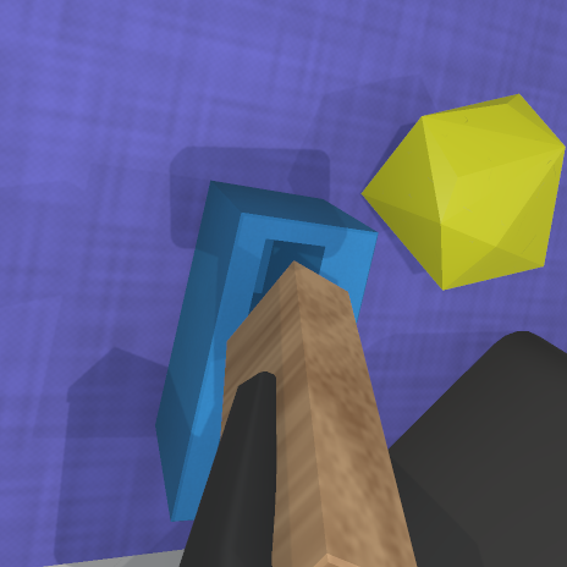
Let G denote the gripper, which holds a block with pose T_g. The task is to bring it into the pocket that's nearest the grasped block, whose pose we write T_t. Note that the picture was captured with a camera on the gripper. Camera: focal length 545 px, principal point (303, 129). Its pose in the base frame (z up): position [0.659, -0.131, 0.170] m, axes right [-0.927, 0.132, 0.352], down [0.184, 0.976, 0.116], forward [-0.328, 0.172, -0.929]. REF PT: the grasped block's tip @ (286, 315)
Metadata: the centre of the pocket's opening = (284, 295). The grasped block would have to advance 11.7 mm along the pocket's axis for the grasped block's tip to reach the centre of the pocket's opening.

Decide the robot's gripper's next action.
Tilt the block's rear end 15 deg to the right and 14 deg toward the top of the picture, pivoting on its tip. Roll it 19 deg anticlockwise, as seen from its rear end. Move the block 3.2 mm to the right. Then guide it straight in.
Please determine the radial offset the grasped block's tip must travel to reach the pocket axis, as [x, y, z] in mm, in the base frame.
[-3.1, 0.8, 0.0]
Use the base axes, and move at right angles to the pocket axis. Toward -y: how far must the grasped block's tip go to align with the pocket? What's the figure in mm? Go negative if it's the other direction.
-0.8
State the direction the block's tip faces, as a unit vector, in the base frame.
[-0.30, -0.20, -0.93]
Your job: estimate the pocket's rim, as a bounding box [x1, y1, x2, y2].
[241, 238, 325, 349]
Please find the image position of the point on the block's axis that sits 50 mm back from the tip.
(304, 531)
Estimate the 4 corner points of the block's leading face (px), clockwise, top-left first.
(294, 261), (344, 291), (280, 364), (230, 339)
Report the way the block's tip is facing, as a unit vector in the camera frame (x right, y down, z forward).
[-0.08, -0.35, 0.93]
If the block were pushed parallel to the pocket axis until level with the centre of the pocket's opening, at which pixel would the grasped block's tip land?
(272, 295)
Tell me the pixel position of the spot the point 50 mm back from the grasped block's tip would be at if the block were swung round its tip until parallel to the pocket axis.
(391, 454)
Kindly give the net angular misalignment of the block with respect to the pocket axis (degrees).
21 deg
